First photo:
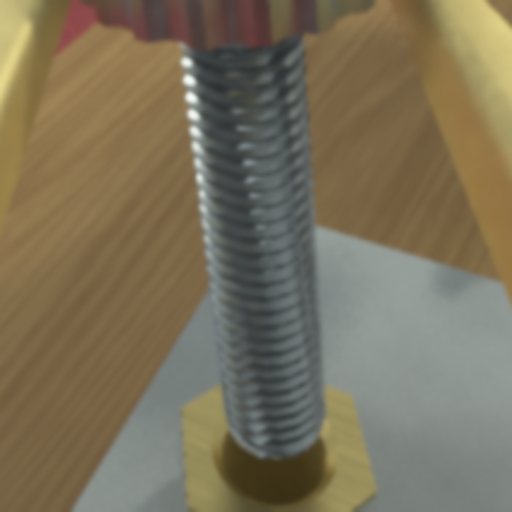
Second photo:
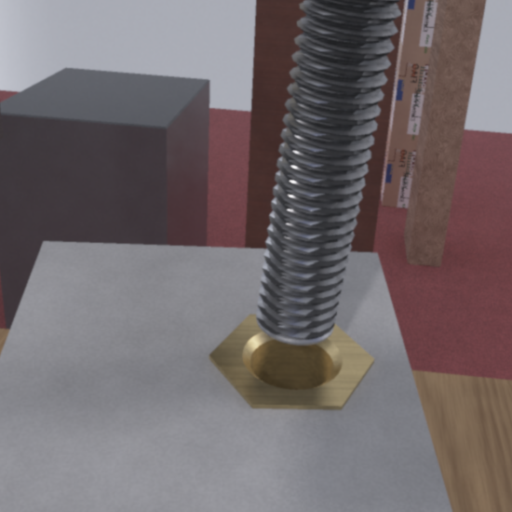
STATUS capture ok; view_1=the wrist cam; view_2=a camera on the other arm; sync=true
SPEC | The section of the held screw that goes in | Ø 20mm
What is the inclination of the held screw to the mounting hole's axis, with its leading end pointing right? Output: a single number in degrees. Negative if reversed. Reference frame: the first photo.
4.2
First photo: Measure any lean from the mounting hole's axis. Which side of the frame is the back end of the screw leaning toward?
Left
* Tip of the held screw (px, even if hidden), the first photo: (275, 414)
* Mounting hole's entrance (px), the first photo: (274, 446)
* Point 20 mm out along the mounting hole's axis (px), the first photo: (275, 376)
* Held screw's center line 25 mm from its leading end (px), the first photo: (267, 321)
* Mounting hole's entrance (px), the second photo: (292, 357)
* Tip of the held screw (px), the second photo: (294, 323)
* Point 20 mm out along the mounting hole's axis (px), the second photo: (299, 291)
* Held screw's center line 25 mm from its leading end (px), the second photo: (310, 233)
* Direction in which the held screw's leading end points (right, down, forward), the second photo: [-0.13, 0.82, 0.55]
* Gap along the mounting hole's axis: 10 mm
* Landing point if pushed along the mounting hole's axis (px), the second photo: (291, 355)
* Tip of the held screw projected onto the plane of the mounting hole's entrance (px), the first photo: (274, 449)
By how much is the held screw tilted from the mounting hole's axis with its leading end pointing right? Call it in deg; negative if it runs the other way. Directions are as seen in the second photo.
-3.6
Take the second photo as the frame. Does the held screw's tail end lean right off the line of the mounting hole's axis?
Yes
